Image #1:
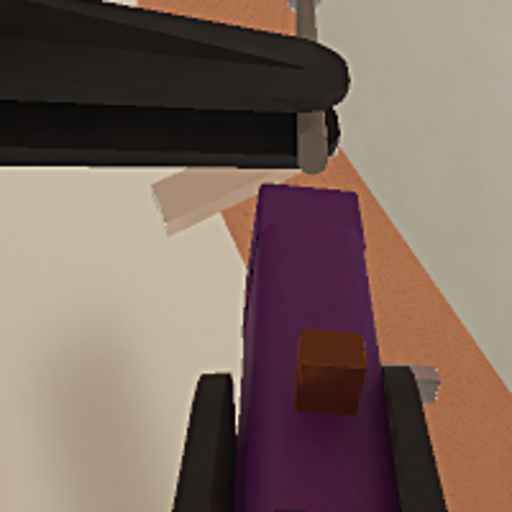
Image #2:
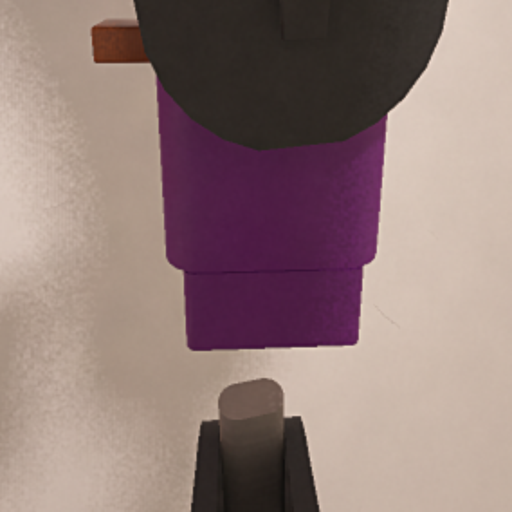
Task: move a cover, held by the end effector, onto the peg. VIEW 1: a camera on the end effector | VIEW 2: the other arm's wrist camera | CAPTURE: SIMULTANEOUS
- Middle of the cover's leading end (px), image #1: (301, 237)
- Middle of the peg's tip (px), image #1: (312, 152)
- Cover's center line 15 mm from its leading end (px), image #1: (304, 345)
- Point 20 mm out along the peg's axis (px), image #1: (318, 255)
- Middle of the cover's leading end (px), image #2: (267, 300)
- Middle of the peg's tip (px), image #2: (251, 398)
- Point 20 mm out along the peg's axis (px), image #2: (246, 249)
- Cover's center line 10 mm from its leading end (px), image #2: (268, 214)
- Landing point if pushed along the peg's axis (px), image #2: (269, 411)
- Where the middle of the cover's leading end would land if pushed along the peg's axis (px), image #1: (299, 162)
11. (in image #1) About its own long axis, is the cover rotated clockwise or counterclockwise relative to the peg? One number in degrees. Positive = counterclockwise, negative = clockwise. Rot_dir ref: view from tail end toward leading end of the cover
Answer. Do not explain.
-9.1
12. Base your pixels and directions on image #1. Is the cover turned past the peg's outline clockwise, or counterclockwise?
clockwise
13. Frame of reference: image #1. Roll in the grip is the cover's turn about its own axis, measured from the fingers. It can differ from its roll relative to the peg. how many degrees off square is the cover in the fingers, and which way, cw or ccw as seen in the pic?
9.1° cw
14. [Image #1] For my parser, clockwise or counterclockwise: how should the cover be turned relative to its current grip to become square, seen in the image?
counterclockwise
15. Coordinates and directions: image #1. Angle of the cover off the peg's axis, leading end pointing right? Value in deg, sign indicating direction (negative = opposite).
-0.3
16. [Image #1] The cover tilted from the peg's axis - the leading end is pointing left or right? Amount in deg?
0.3° left
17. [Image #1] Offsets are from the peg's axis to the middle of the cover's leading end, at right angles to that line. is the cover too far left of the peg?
yes
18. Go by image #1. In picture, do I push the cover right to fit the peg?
Yes
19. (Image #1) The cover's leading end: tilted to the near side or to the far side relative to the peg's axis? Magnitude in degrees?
1.4° to the near side
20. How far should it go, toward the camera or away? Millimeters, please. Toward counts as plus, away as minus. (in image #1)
+1.6 mm
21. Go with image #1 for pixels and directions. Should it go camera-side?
Yes.
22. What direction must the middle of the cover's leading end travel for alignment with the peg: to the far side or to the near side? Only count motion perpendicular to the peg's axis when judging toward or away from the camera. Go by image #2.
Far side
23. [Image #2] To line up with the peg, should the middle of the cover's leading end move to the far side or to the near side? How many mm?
1.6 mm to the far side
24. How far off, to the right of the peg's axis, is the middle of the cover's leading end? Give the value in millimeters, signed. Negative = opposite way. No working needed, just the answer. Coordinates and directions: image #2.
2.1
